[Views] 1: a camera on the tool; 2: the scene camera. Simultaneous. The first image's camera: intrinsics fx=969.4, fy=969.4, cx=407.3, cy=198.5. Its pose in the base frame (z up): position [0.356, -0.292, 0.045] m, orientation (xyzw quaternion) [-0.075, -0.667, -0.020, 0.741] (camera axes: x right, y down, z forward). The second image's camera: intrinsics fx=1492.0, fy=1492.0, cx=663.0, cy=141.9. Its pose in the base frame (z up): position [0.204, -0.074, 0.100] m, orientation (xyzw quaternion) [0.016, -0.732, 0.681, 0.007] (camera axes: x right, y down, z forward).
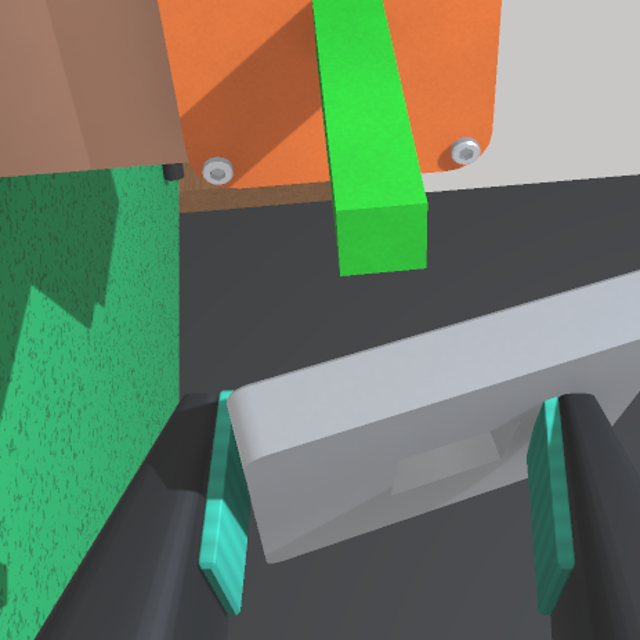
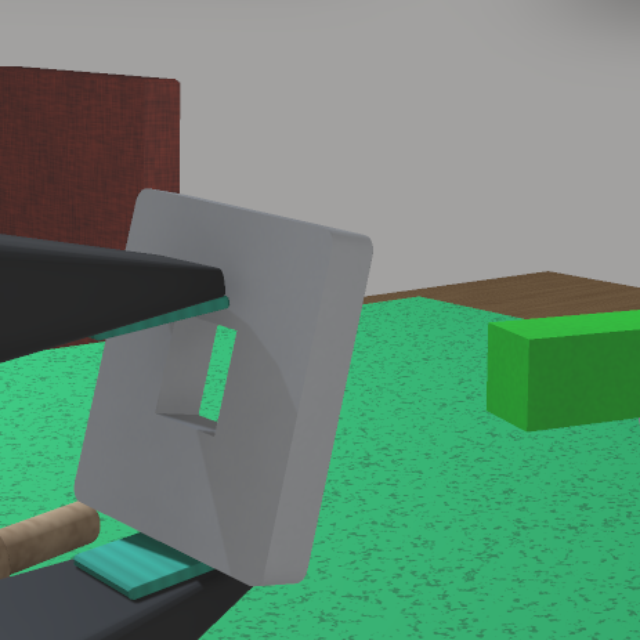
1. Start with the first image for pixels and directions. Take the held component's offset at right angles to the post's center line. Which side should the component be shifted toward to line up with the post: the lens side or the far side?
the far side
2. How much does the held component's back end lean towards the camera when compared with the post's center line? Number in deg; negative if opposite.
-20
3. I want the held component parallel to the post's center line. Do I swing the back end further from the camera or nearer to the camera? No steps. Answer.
nearer
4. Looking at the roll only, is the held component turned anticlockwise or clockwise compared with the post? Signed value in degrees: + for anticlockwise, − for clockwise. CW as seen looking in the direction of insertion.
0
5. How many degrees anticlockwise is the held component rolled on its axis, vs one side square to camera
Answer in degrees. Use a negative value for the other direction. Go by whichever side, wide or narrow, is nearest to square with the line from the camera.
-12
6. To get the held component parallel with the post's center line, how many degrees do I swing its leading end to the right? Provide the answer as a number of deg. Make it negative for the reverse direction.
+10
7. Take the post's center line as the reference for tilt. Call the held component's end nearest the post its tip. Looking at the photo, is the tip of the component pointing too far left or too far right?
It's pointing too far left.
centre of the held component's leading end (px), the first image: [432, 403]
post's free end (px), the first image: [382, 240]
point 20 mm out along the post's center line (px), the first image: [401, 353]
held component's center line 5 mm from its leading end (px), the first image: [448, 447]
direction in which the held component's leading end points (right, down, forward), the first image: [-0.33, -0.82, 0.47]
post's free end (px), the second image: [507, 376]
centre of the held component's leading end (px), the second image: [238, 375]
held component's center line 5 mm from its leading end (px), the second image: [204, 373]
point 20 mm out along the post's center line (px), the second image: [363, 391]
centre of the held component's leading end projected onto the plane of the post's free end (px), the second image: [482, 352]
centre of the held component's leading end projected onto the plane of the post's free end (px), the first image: [394, 197]
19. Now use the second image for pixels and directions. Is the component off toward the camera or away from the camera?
away from the camera
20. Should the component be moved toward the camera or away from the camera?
toward the camera
